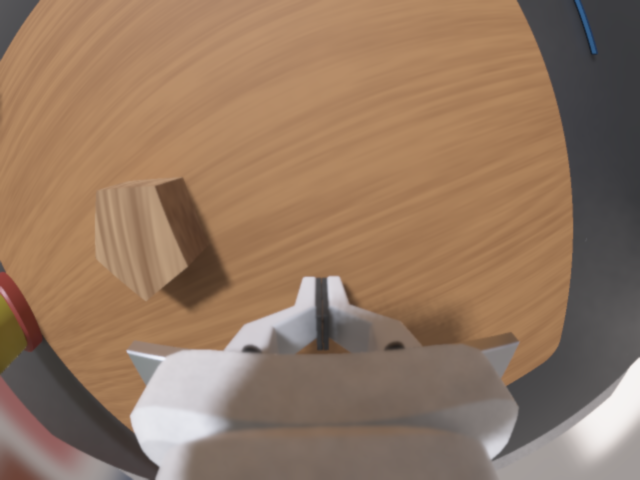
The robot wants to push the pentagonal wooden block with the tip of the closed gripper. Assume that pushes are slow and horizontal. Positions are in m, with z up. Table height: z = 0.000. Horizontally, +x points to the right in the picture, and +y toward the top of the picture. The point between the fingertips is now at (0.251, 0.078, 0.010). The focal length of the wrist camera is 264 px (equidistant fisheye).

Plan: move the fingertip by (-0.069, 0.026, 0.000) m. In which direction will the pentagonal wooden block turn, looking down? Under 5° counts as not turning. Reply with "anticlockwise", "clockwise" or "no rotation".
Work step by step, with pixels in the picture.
The push goes from (321, 293) to (166, 239).
In the picture, it goes mostly left.
The center of mass is at (146, 233).
The push's line passes through the center of mass.
Pushing left, through the center of mass, slides it with almost no turn.
Answer: no rotation
